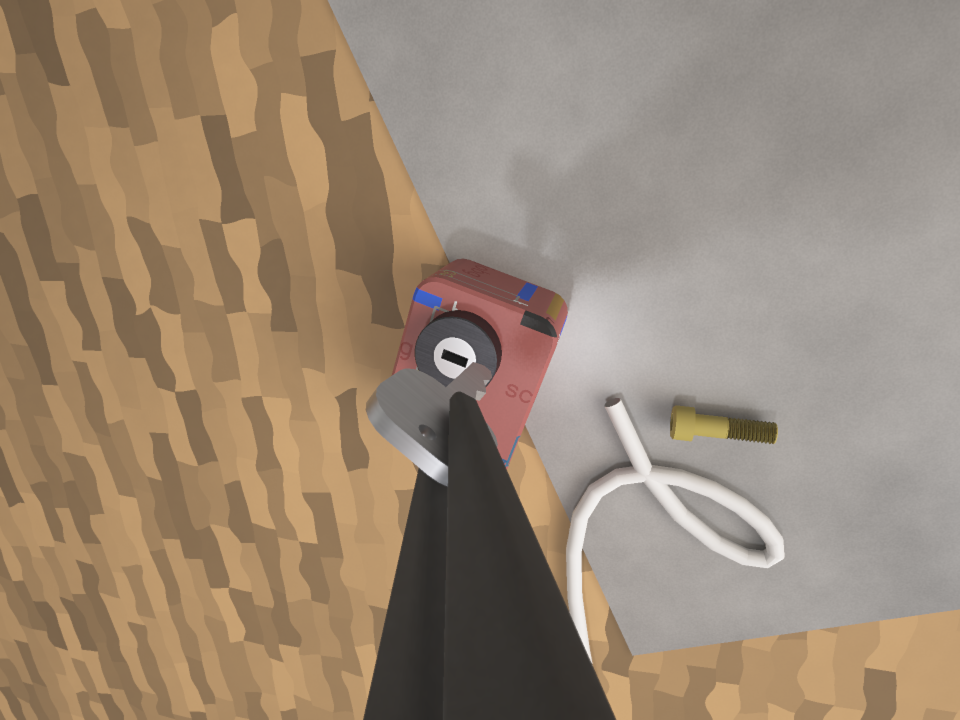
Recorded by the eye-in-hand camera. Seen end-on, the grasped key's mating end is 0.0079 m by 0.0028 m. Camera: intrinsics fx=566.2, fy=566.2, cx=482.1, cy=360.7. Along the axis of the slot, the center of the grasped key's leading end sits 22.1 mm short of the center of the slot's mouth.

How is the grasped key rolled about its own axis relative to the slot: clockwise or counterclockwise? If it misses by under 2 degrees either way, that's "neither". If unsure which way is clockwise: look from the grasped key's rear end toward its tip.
clockwise
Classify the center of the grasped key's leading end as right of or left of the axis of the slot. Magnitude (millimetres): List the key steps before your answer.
Tip at (484, 372), slot at (454, 358)
Gap along the axis ≈ 22.1 mm
Pushed straight in, it lands at (501, 345)
Its miss has a component of 46.9 px right
Scale that way ≈ 3.13 px/mm
Offset = 46.9 / 3.13 = 15.0 mm
So: 15.0 mm right
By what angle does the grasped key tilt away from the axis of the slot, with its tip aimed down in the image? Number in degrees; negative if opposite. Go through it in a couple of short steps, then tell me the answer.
Tip at (484, 372)
50 mm back along its center line: (420, 440)
If it were straight, that would be at (422, 467)
The difference has a component of 25.7 px up in the image
At about 4.62 px/mm, that's 25.7 / 4.62 = 5.6 mm
Its rear end leans asin(5.6 / 50) = 6° that way, so its tip points down in the image
So: 6
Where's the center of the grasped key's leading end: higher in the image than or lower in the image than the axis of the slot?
higher
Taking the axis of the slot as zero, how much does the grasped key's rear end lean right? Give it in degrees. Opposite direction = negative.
0
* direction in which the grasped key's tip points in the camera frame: [0.24, -0.24, 0.94]
